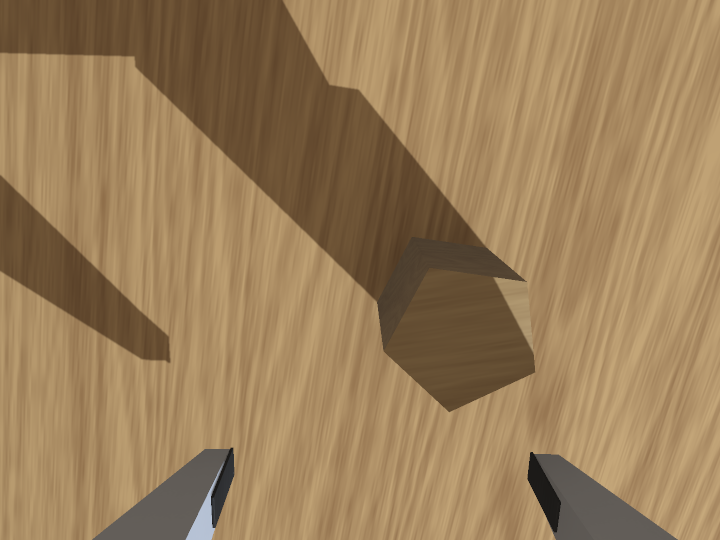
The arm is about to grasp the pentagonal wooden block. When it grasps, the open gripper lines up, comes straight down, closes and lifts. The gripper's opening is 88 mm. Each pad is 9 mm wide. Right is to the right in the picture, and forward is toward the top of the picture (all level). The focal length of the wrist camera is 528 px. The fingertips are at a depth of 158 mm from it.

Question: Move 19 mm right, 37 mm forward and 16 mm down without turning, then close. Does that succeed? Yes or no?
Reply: Yes
